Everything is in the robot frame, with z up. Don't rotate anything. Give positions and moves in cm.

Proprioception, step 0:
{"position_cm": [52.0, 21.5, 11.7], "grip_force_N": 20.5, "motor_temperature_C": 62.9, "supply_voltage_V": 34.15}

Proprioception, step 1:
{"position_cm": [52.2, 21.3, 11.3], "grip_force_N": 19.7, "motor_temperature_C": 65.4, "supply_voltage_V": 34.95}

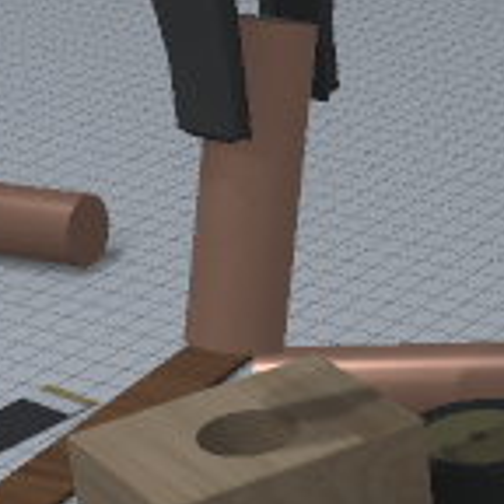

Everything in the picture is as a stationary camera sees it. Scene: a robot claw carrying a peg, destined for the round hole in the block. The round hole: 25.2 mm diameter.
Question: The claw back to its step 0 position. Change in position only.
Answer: [-0.2, 0.2, 0.4]
